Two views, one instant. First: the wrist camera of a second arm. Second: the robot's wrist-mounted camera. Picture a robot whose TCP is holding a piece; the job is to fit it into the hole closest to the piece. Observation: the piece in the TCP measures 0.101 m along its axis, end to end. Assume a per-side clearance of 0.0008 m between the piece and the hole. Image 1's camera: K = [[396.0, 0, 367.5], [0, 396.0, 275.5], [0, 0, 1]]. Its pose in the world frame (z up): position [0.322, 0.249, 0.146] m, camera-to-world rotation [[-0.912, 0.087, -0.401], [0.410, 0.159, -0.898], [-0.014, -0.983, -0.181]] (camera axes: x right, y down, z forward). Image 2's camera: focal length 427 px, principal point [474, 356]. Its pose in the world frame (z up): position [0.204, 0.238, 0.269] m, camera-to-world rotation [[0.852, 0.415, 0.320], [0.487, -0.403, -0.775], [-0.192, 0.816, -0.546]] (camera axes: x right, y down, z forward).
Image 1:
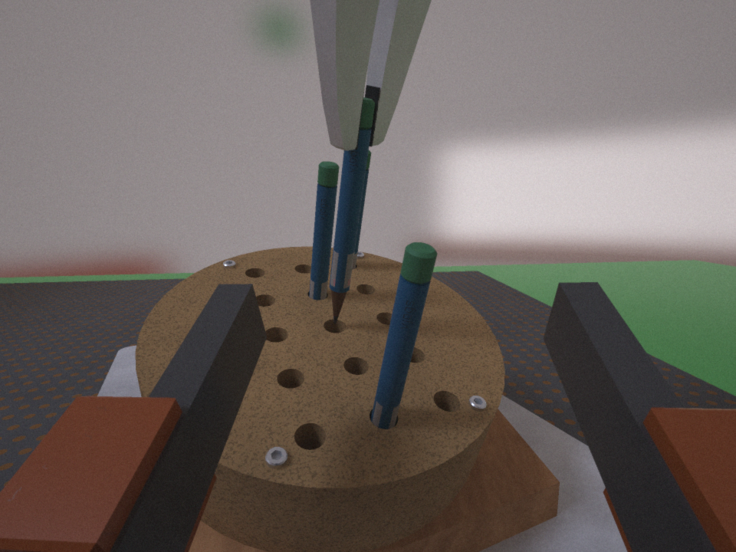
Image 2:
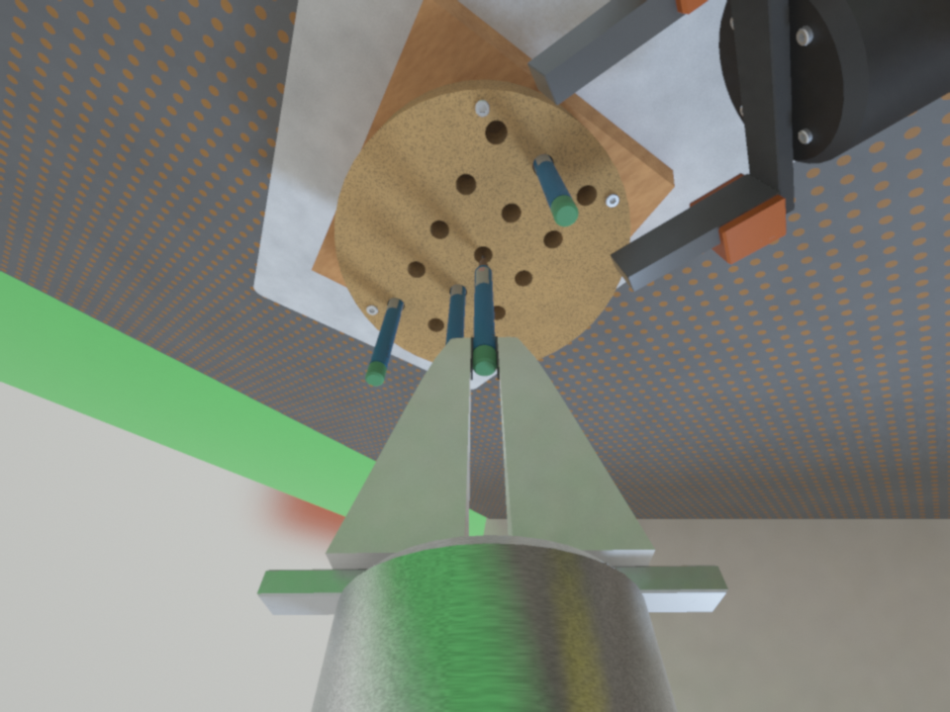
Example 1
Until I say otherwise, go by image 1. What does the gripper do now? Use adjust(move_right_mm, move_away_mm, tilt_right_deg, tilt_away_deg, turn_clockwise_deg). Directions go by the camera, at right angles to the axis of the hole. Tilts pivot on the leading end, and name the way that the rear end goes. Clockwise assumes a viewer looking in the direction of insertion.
adjust(0.0, 0.0, 0, 0, 0)
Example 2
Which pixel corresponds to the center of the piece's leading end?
[335, 323]
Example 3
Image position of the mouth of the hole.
[334, 326]
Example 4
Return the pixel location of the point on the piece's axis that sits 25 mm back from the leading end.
[340, 279]
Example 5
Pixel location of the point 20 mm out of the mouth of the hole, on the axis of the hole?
[338, 291]
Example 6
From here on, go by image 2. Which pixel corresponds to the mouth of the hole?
[483, 255]
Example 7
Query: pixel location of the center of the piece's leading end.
[483, 256]
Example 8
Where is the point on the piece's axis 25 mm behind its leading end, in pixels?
[483, 276]
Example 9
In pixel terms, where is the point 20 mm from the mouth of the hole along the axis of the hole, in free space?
[483, 271]
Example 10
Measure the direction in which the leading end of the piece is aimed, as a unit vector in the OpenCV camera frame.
[0.01, -0.61, 0.79]
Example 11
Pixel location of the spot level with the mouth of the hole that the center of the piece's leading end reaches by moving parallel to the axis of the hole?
[483, 255]
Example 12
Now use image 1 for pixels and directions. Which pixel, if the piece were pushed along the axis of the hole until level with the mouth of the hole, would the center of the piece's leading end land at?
[334, 326]
